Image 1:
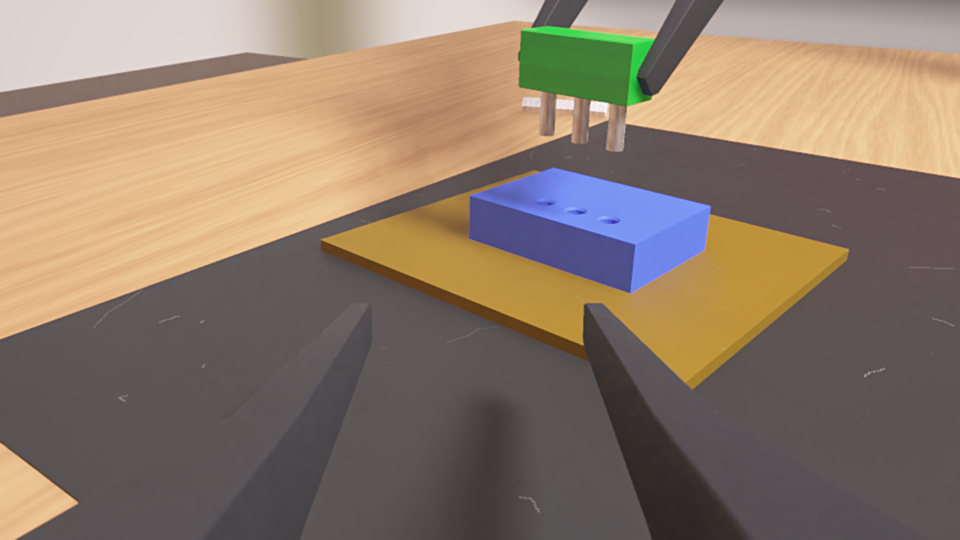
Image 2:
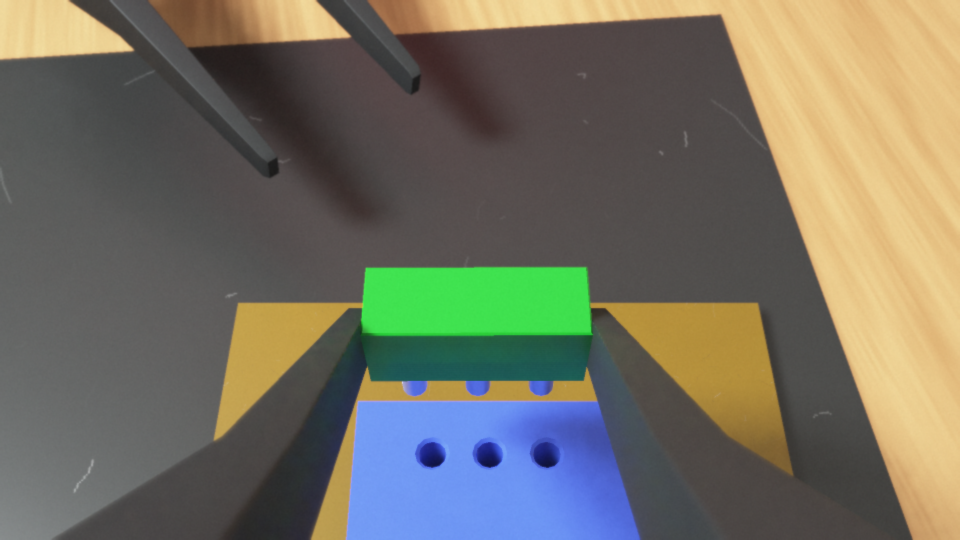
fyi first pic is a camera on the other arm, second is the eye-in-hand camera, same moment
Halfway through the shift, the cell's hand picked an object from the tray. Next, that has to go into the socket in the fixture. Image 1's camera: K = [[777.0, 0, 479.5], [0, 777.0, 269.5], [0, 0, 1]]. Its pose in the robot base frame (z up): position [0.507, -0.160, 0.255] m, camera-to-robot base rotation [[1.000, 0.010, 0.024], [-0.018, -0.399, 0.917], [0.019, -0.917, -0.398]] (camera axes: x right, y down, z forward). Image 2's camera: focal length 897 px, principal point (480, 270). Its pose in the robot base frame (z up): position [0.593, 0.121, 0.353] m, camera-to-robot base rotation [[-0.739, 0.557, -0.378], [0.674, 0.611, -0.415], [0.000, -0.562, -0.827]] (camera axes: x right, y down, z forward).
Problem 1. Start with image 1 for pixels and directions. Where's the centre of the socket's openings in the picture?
(575, 210)
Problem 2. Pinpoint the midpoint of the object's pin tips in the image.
(579, 141)
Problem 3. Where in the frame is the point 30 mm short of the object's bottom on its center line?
(587, 35)
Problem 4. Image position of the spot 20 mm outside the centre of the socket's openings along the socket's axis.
(580, 147)
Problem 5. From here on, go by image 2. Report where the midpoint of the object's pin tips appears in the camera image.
(477, 384)
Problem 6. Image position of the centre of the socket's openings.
(489, 453)
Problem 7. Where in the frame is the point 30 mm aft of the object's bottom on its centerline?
(476, 301)
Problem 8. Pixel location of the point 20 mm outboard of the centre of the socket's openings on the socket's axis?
(490, 412)
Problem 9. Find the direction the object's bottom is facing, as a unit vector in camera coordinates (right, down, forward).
[0.01, 0.56, 0.83]
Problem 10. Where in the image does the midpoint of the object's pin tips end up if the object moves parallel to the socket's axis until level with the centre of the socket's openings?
(478, 434)
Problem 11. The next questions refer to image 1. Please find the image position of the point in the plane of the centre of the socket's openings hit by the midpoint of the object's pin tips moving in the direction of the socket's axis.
(574, 215)
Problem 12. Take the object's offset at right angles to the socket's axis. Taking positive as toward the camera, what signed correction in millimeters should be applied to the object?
-5.0 mm
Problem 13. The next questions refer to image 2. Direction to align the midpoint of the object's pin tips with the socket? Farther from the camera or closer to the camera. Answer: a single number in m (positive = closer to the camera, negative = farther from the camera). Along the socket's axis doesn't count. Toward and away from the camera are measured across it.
0.0043
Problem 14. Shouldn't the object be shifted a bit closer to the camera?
Yes
